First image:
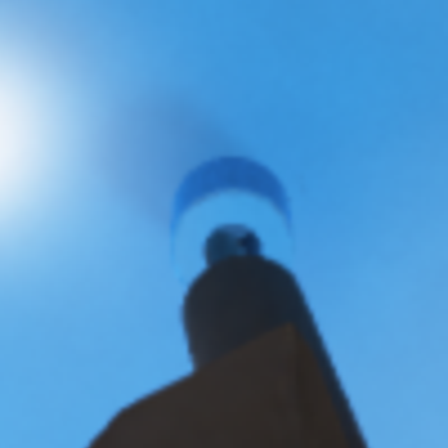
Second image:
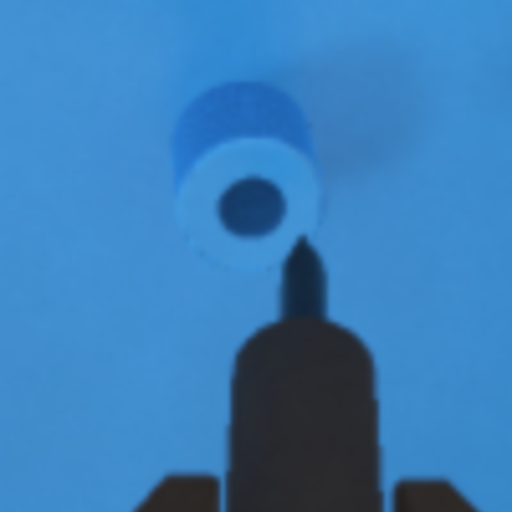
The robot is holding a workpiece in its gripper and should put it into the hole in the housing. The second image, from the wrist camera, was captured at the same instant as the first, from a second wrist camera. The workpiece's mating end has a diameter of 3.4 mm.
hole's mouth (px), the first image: (232, 250)
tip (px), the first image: (216, 229)
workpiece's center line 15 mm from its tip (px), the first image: (238, 296)
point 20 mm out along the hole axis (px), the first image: (237, 331)
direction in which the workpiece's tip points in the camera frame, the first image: [-0.07, -0.40, 0.91]
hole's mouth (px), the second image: (251, 208)
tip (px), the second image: (303, 236)
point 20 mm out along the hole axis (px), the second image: (274, 341)
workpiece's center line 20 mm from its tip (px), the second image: (303, 392)
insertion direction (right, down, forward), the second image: [-0.03, -0.55, 0.84]
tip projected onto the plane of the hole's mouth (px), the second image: (298, 212)
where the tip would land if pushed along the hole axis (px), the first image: (216, 216)
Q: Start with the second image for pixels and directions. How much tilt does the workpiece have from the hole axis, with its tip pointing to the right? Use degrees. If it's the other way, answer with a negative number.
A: 6
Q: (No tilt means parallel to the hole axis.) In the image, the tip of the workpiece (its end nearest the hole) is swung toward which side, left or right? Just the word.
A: right
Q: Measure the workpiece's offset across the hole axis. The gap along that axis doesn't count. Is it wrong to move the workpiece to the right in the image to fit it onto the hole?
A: Yes
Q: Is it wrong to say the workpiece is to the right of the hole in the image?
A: No
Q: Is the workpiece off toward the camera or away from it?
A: away
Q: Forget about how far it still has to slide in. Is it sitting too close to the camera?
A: No
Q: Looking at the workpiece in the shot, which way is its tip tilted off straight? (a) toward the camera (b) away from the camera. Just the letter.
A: a
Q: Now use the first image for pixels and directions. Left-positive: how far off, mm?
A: 1 mm
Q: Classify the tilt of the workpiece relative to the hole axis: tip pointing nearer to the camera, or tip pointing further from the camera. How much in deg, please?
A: 3° nearer
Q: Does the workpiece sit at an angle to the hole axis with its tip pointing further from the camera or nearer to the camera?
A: nearer
